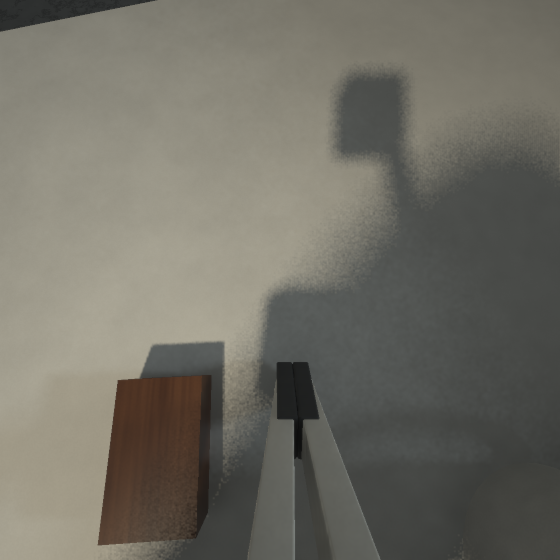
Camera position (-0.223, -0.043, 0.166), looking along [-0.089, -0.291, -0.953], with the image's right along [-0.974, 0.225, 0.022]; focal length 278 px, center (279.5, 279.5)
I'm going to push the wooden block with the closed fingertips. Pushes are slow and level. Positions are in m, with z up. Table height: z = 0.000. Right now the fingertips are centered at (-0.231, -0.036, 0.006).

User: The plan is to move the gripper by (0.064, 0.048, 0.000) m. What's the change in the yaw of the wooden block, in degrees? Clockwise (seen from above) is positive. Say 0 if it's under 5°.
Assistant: 26

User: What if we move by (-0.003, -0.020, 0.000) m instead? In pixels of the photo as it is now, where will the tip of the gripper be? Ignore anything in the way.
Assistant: (288, 341)

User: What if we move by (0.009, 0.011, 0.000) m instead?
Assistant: (280, 404)

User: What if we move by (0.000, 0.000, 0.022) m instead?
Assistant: (294, 380)
